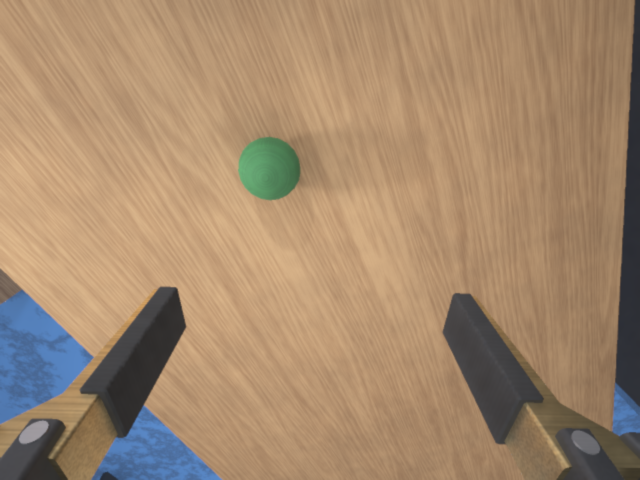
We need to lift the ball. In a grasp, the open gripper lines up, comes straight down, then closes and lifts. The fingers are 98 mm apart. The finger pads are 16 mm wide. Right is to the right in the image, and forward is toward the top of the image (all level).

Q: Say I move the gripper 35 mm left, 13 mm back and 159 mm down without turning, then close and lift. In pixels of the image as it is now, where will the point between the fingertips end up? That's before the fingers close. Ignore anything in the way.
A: (277, 197)

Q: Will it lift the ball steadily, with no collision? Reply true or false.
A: false
